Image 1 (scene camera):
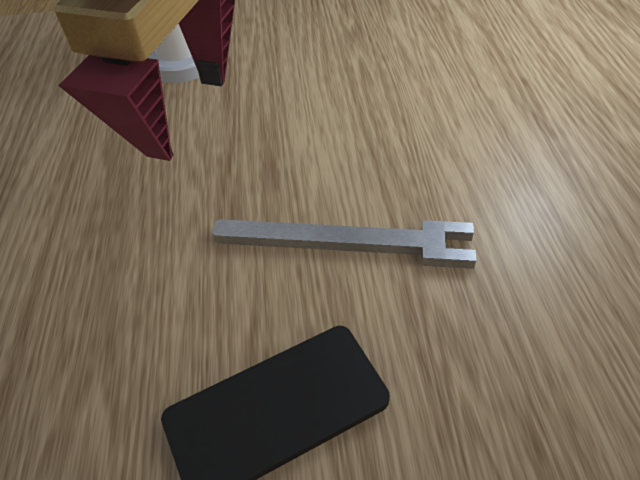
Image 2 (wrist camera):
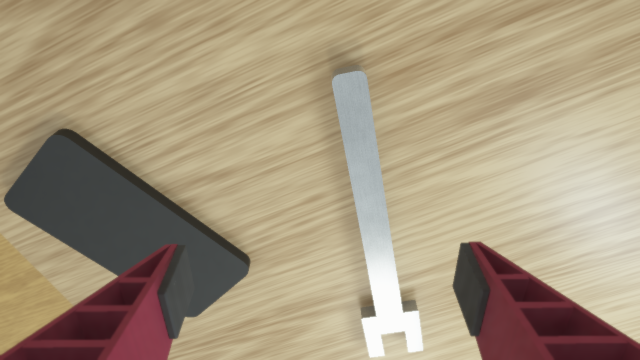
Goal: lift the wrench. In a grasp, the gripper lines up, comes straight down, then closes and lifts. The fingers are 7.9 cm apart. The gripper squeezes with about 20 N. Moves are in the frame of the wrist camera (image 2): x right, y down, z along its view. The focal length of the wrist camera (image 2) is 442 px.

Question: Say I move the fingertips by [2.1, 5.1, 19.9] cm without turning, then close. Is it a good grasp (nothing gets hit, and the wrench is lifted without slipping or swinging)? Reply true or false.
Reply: true
